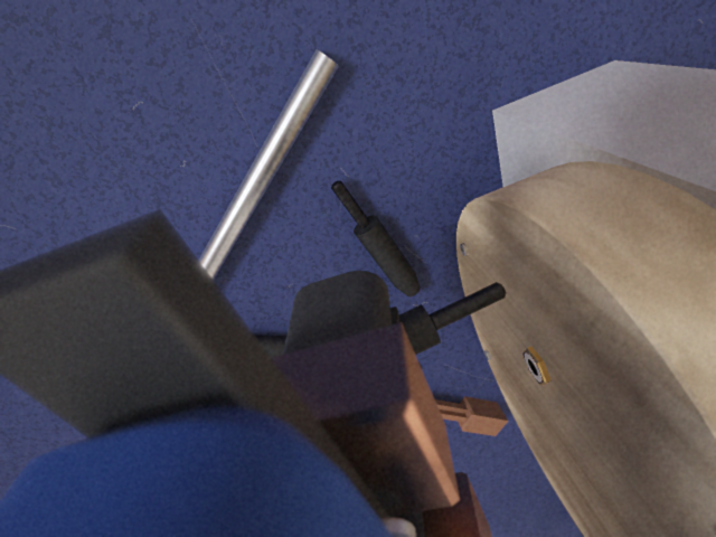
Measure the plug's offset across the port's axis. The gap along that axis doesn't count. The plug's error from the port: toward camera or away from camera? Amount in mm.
Toward camera, 25 mm.
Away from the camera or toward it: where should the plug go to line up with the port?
Away from it
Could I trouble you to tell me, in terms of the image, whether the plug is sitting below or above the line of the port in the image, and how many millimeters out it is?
Above, 20 mm
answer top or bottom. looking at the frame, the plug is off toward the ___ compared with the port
top
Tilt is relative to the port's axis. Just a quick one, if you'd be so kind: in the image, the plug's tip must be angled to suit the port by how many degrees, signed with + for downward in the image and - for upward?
+4°
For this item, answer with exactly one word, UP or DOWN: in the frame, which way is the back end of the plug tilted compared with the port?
DOWN
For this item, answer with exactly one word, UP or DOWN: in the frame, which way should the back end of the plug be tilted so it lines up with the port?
UP
